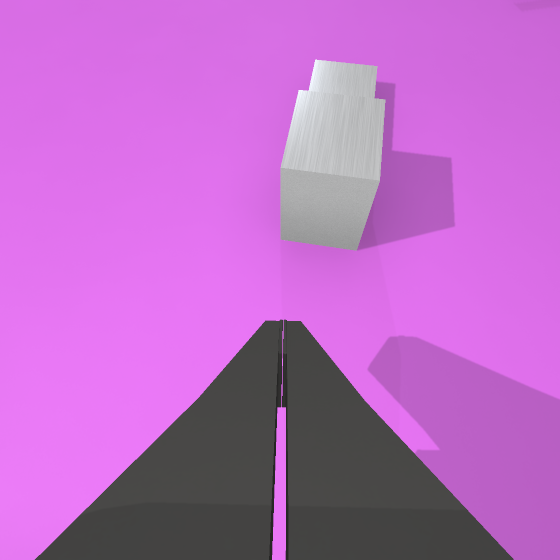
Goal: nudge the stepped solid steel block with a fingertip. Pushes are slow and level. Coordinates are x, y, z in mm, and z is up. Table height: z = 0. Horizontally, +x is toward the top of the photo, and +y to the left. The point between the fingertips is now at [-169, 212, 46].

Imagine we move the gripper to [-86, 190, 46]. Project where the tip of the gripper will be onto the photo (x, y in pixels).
[333, 151]

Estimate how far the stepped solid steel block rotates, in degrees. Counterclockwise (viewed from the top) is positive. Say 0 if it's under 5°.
0
